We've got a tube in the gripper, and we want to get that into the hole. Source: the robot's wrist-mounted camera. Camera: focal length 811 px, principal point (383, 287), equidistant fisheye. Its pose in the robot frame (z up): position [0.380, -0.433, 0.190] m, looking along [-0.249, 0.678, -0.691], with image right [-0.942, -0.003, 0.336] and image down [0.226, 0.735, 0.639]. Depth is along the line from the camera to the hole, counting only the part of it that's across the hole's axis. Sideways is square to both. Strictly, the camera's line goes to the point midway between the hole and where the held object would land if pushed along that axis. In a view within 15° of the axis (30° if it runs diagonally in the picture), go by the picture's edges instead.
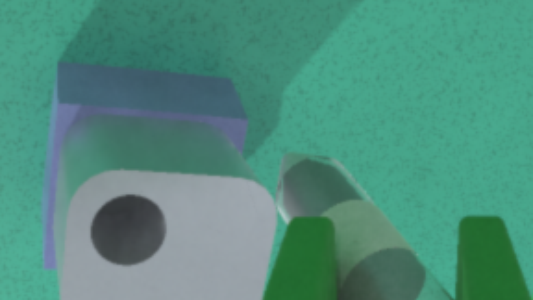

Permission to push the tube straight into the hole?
No. Tilt the tube's tail end 7° to the near side, pivoting on its tip. Move the tube 36.5 mm left and 0.8 mm to the far side. Then slide it straight in.
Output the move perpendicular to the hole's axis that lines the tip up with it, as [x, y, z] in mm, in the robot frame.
[34.7, 10.5, 4.3]
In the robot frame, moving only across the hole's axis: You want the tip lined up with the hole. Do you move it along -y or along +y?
+y
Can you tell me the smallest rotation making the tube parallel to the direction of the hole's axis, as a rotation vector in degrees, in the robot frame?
[7, 1, 1]
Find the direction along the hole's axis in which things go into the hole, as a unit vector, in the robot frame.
[0.06, 0.19, -0.98]
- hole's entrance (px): (128, 230)
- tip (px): (290, 159)
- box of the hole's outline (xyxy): [90, 194, 166, 265]
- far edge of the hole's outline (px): (146, 259)
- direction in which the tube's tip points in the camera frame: [-0.41, -0.57, 0.71]
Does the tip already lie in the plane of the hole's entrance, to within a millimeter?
no
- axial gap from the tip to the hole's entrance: 9.5 mm
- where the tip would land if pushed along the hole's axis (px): (277, 144)
